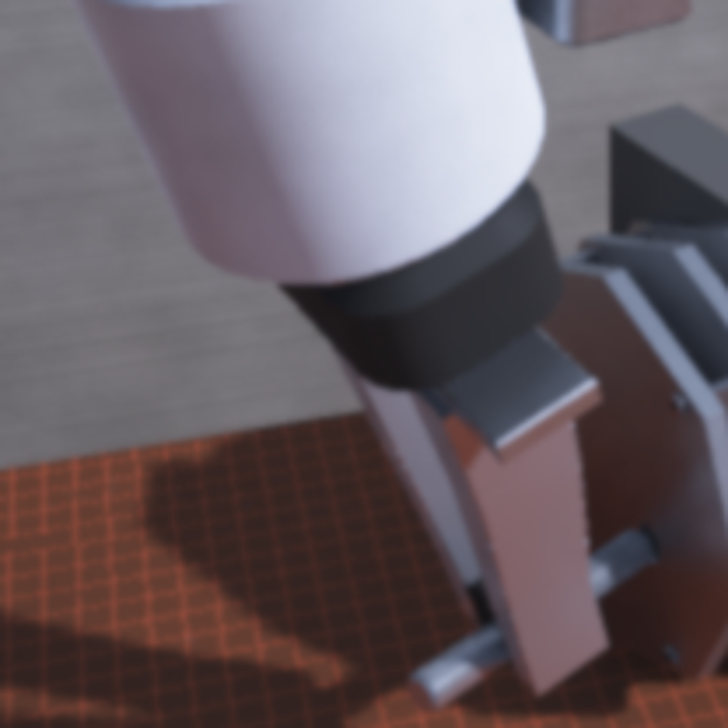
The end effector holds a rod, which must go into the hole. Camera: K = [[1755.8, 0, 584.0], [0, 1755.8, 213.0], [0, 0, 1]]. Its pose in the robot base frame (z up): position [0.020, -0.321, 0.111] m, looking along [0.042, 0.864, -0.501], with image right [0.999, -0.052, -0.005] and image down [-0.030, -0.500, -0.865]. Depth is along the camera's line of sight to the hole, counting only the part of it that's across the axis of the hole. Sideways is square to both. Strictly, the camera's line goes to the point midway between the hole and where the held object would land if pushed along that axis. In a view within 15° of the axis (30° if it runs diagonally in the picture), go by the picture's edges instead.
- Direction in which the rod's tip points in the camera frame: [0.64, -0.28, 0.71]
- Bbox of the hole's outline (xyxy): [636, 524, 658, 560]
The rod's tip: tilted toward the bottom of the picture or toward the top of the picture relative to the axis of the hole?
Up
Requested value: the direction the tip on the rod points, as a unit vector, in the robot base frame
[0.68, 0.73, -0.11]
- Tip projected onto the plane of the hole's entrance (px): (647,542)
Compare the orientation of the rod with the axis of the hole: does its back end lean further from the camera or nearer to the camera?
Nearer
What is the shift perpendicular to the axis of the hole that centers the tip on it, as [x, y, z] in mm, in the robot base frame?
[0.0, 0.0, 0.0]
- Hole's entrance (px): (647,542)
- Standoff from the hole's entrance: 2.4 mm
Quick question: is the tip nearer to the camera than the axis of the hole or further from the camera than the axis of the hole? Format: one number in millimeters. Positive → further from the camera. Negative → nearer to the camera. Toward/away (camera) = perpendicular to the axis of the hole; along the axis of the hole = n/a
0.0
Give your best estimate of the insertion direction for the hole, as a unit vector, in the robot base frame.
[0.86, 0.51, 0.00]
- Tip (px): (639,545)
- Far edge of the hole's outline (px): (639,545)
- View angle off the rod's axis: 48°
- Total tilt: 17°
